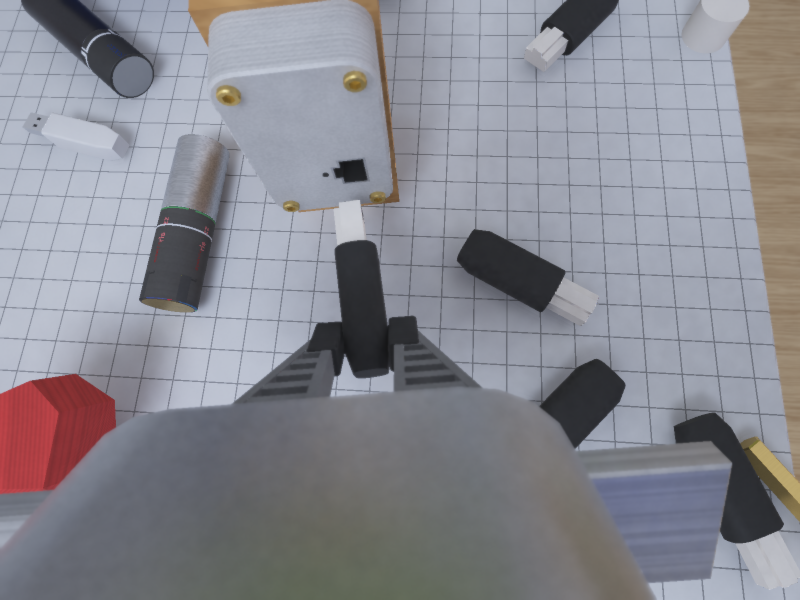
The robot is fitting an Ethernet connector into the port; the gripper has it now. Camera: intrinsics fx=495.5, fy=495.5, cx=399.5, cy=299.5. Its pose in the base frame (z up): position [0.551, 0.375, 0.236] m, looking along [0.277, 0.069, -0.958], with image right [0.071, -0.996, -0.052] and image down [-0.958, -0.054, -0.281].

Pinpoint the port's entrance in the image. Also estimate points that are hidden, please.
[353, 171]

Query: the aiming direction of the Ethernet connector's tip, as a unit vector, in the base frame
[0.98, 0.21, -0.02]

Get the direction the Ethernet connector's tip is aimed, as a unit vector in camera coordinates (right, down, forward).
[-0.14, -0.94, 0.30]

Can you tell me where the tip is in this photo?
[351, 209]

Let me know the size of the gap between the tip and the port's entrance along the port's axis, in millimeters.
7.3

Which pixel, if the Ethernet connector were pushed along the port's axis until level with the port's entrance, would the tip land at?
[350, 189]

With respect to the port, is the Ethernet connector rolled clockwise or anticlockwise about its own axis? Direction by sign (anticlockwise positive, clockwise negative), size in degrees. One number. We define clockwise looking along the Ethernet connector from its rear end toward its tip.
-1

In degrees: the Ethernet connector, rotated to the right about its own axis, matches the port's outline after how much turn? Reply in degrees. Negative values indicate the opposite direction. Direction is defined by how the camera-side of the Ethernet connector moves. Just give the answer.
-1

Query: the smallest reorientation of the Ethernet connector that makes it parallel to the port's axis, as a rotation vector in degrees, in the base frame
[0, -1, -3]

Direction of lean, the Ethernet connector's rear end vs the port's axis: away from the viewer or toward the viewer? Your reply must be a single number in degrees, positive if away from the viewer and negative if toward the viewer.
-1

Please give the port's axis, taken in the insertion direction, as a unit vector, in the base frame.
[0.99, 0.16, 0.00]

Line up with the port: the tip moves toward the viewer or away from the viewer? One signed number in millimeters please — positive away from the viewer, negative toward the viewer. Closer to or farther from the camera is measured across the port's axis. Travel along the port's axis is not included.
-10.7

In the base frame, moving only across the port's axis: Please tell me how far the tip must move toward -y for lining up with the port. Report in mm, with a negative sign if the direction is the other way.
+2.6

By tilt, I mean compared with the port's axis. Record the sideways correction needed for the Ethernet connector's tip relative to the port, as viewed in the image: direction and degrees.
Right, 3°

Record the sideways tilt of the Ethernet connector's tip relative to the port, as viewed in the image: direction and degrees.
Left, 3°

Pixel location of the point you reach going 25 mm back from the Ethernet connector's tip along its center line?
[360, 281]
